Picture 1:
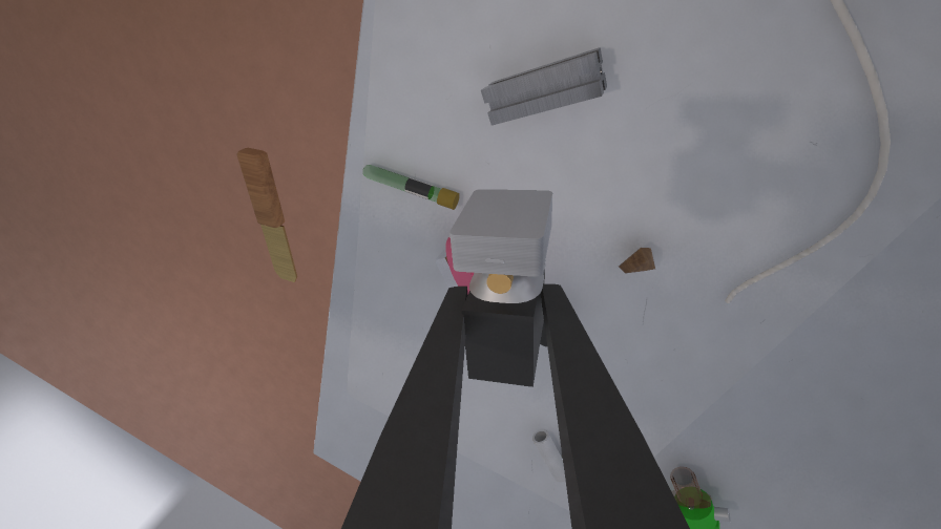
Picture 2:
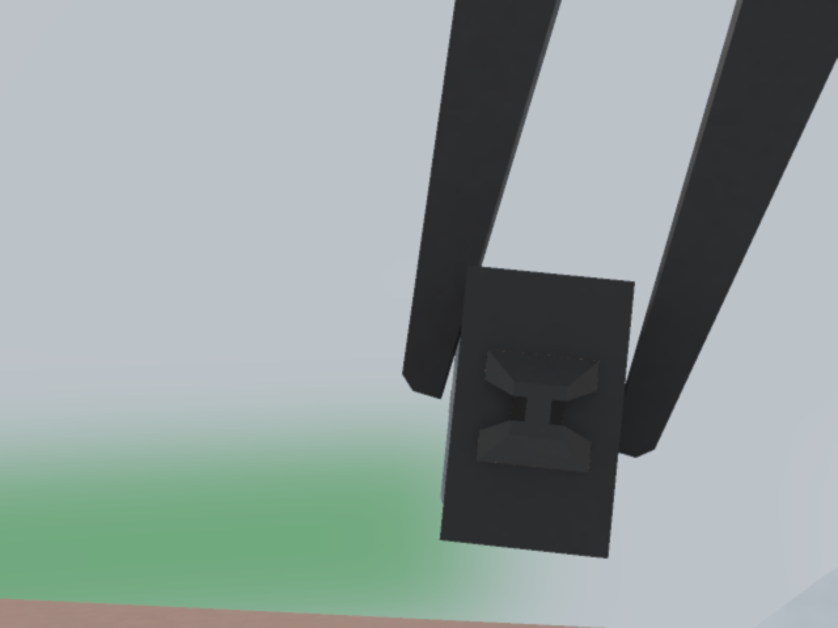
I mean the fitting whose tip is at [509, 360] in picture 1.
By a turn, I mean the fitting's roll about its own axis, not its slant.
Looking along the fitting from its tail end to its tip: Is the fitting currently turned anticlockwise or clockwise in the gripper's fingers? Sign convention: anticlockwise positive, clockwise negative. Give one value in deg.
-11
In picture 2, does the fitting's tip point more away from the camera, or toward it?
toward
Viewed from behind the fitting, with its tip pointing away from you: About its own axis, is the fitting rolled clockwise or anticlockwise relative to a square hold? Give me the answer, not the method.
clockwise
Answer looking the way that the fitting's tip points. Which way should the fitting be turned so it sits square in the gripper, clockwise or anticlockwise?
anticlockwise
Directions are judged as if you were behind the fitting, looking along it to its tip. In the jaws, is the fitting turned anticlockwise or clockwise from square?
clockwise
